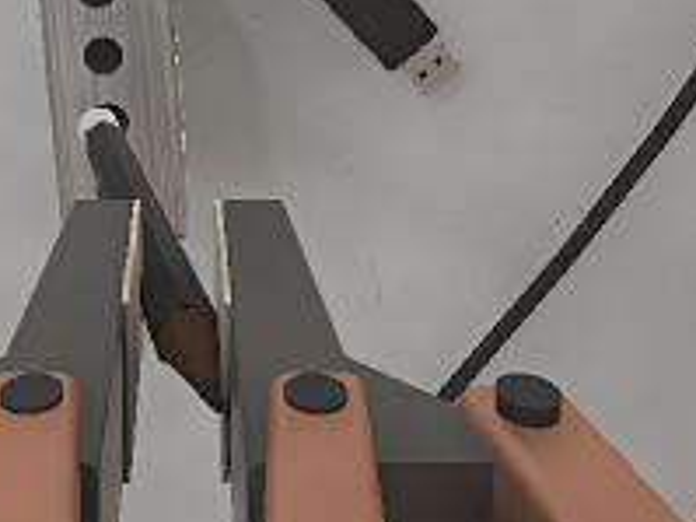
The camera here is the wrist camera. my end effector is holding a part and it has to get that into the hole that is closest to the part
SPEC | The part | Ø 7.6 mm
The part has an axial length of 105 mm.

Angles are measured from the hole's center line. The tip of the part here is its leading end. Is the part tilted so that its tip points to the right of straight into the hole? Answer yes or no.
no

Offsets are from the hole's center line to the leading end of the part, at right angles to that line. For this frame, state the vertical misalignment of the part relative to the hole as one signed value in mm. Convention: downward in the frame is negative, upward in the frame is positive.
+2.7 mm

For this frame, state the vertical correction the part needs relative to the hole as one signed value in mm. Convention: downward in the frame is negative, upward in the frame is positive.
-2.7 mm

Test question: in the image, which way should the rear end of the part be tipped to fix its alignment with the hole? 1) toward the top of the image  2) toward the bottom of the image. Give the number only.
1

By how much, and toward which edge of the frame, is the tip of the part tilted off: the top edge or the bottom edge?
2° toward the top edge

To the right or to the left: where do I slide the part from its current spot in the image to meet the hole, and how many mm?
To the right, 1.1 mm

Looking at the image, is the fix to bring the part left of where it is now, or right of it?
The fix is to bring it right.
